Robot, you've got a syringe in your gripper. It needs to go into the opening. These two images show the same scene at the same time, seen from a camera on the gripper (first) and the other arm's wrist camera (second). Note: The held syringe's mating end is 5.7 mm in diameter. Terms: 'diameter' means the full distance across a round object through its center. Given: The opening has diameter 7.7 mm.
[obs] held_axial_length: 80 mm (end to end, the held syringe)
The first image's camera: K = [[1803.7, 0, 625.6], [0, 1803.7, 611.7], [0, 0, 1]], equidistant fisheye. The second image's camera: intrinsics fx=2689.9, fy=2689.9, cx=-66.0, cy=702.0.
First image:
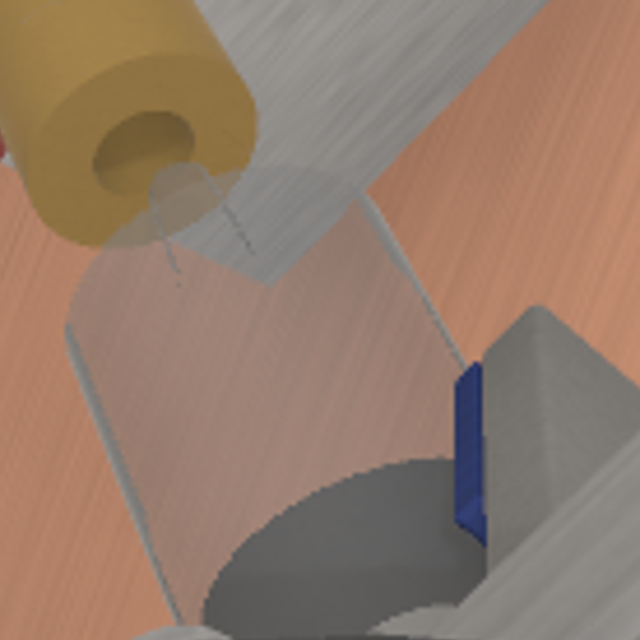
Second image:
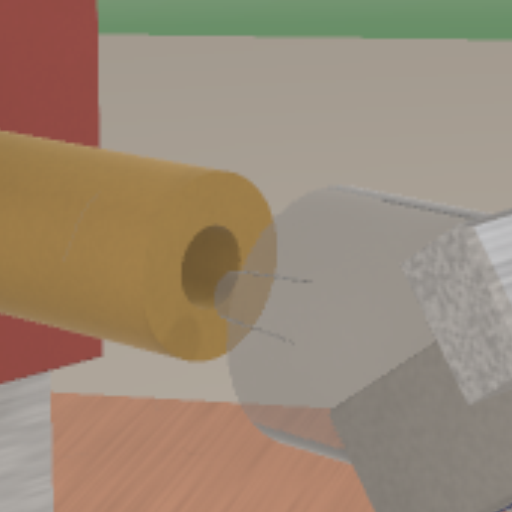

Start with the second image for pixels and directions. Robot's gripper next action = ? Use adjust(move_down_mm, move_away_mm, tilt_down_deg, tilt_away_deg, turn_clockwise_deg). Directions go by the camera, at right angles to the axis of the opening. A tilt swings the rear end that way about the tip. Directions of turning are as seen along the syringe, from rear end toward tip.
adjust(-2.0, -0.8, -1, 3, 0)
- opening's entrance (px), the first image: (144, 154)
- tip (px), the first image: (177, 185)
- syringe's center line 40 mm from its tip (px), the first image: (390, 627)
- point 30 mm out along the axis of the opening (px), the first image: (303, 447)
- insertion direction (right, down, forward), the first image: [-0.48, -0.75, 0.45]
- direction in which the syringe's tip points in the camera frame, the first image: [-0.45, -0.78, 0.44]
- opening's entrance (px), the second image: (211, 267)
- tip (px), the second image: (232, 294)
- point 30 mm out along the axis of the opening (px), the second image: (466, 323)
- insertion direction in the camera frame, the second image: [-0.64, -0.27, 0.72]
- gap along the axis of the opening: 2.6 mm
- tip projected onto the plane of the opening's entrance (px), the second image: (211, 290)
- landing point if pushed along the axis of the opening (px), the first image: (165, 164)

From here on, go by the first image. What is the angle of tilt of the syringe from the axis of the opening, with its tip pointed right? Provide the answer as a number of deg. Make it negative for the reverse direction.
2.5
